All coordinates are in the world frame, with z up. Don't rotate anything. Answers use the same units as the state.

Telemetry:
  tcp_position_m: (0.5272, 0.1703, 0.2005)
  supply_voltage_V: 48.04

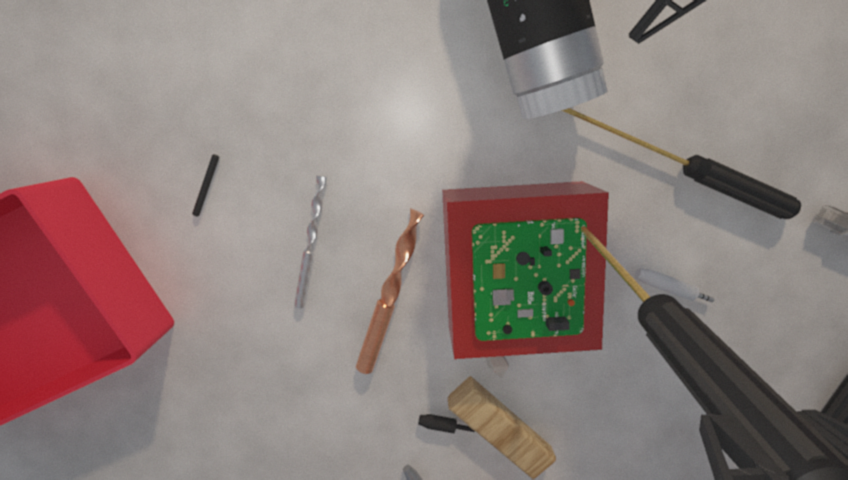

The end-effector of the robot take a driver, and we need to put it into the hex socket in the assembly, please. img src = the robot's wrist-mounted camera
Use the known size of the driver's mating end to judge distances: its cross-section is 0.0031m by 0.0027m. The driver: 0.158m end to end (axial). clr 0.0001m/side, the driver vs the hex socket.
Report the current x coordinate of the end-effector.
0.5272 m

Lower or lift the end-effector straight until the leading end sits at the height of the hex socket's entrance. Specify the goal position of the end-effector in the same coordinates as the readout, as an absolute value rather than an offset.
(0.5272, 0.1703, 0.1924)
